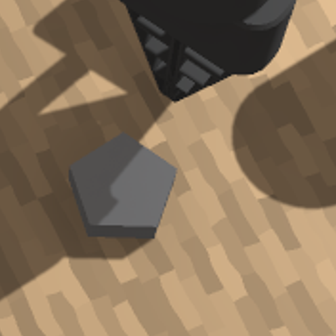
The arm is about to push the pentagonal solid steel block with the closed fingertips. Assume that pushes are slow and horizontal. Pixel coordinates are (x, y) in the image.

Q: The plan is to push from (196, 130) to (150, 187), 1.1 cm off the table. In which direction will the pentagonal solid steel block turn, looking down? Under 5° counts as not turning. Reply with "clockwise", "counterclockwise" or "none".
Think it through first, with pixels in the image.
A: In the image, it goes mostly down.
The center of mass is at (122, 189).
The push's line passes right of the center of mass.
Pushing down, right of the center of mass, turns it clockwise.
Answer: clockwise
